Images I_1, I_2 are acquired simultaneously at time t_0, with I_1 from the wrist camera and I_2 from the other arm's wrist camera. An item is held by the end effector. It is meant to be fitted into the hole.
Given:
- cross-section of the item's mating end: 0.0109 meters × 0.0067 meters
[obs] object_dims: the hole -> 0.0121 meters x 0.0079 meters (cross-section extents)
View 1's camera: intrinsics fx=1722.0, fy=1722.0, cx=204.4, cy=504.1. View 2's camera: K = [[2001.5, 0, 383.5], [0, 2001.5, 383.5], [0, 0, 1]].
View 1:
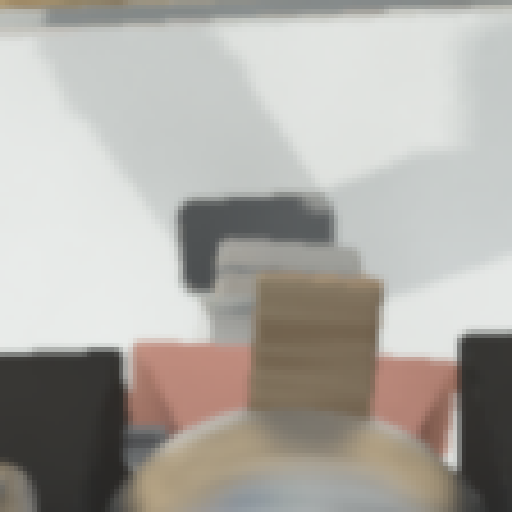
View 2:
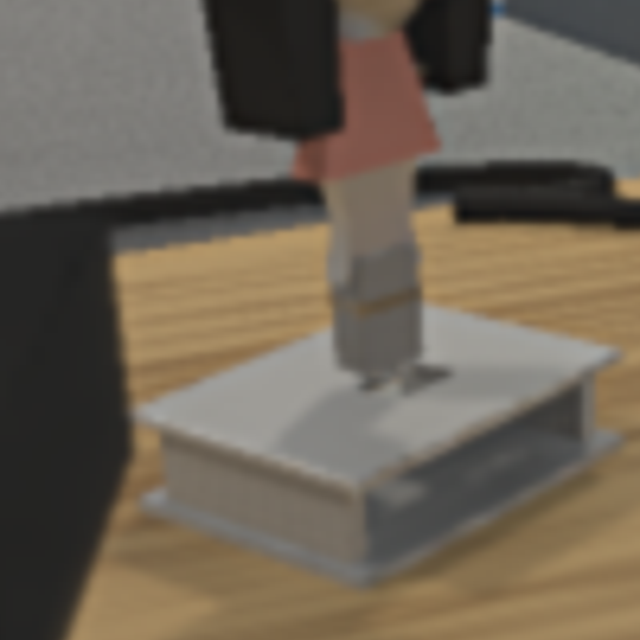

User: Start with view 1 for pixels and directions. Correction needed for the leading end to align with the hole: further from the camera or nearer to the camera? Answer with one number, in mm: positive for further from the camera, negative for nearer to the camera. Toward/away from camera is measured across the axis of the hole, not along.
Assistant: -2

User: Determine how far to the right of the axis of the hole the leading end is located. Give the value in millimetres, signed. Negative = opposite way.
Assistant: 2

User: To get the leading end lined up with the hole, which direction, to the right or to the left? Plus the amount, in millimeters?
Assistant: 2 mm left

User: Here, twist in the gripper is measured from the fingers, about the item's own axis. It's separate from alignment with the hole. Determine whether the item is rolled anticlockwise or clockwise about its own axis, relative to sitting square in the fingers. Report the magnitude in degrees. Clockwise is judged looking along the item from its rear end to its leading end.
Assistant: 6° clockwise
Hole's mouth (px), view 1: (255, 246)
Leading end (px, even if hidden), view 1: (287, 282)
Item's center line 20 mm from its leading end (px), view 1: (289, 364)
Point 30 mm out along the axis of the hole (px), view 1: (252, 367)
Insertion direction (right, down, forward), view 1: [0.03, -0.39, 0.92]
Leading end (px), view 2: (380, 361)
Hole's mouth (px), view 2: (405, 379)
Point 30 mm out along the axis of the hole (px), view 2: (393, 160)
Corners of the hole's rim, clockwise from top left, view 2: (353, 387), (413, 360), (457, 371), (397, 399)
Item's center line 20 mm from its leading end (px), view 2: (371, 216)
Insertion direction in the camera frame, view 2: [0.06, 0.93, 0.36]
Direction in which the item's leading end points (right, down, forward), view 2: [0.06, 0.93, 0.36]
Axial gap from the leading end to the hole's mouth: 3 mm
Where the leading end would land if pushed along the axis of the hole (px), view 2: (381, 381)
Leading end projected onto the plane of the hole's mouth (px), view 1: (286, 272)
